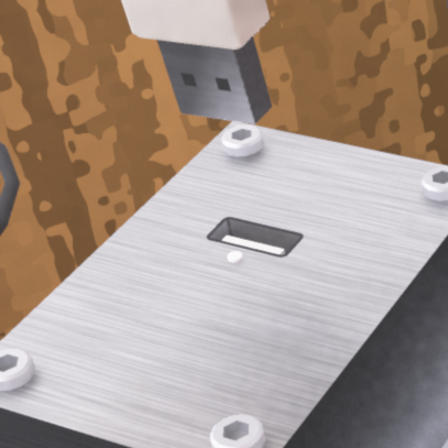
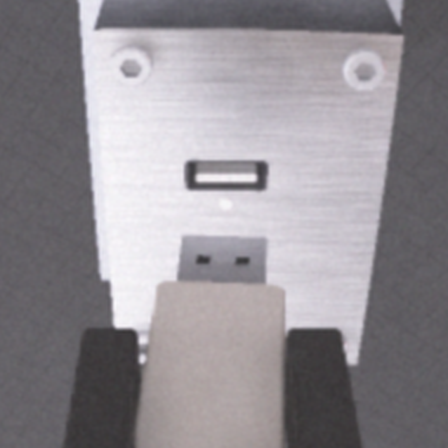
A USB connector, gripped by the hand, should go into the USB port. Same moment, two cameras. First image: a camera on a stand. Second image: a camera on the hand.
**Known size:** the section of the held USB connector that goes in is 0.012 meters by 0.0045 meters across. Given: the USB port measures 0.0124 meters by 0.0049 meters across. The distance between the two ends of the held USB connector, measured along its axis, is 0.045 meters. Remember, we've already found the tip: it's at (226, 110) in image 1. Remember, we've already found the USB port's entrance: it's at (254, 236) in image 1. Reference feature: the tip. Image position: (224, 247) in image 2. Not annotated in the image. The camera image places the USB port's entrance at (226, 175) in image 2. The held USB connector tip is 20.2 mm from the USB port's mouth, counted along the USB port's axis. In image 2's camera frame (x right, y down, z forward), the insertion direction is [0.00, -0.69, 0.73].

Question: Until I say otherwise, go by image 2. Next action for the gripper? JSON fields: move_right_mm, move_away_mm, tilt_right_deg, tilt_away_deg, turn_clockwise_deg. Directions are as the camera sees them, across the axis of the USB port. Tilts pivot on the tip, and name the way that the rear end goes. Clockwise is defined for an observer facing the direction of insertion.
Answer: {"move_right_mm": 0.5, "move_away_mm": 0.6, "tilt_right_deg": 3, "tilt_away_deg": -2, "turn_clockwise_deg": 0}
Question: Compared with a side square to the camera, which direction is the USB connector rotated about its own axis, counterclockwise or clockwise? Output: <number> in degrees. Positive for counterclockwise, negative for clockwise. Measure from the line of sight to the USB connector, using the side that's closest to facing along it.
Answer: 3
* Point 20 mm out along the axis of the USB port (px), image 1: (227, 114)
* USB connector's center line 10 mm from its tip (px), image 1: (206, 43)
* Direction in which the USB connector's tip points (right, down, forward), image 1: [0.11, 0.72, 0.68]
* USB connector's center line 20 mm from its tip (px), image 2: (217, 345)
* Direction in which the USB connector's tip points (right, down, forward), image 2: [0.06, -0.71, 0.71]
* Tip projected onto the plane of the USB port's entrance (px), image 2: (223, 172)
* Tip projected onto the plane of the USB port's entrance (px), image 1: (254, 233)
